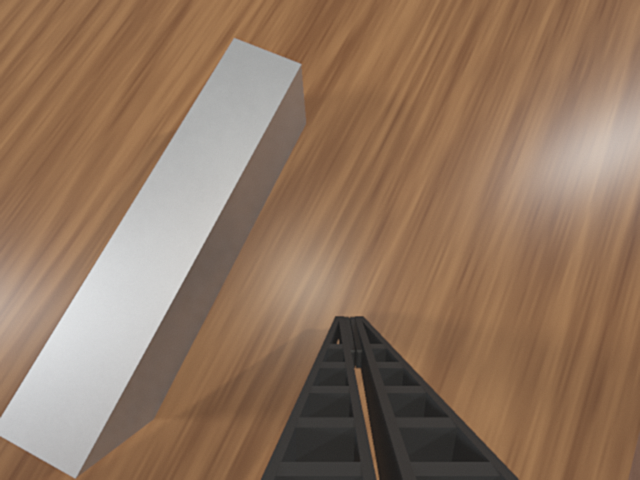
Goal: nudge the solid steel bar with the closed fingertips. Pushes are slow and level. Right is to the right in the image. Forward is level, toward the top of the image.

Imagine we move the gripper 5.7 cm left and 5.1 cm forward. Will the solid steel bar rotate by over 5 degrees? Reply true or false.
true

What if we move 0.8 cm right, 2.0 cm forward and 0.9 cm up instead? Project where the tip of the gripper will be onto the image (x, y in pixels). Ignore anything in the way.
(375, 262)

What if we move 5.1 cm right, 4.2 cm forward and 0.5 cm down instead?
(475, 211)

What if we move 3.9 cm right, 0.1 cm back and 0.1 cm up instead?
(463, 326)

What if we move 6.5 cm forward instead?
(345, 151)
